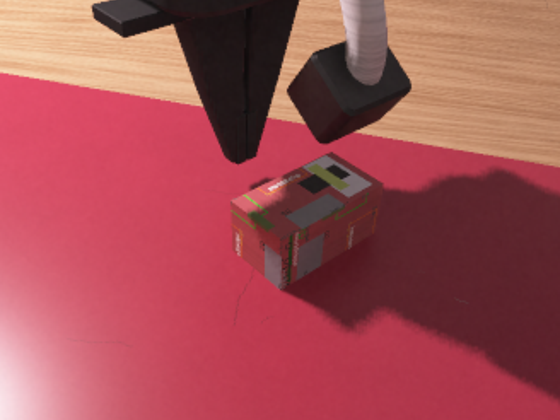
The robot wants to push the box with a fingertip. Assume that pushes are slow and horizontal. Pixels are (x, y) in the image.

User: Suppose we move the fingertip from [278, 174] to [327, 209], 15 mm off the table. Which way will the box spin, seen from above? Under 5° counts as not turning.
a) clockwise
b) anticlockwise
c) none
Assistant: a
